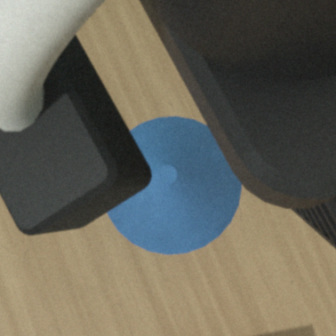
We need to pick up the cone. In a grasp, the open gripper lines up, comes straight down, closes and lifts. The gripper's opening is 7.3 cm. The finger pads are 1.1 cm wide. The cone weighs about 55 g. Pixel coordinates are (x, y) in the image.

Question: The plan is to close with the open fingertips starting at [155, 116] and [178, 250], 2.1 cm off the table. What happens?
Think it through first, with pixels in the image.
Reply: Way in: clear.
The fingers overlap it by 1.1 cm from their tips.
They meet a corner or a slope.
That's too steep for friction to hold.
Answer: It slips out of the fingers as they lift.
